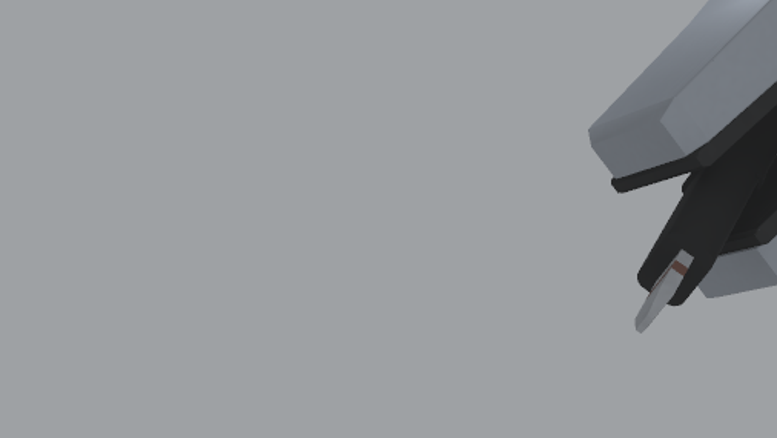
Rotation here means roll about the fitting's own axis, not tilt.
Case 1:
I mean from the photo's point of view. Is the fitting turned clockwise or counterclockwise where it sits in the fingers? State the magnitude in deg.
Counterclockwise, 18.7°
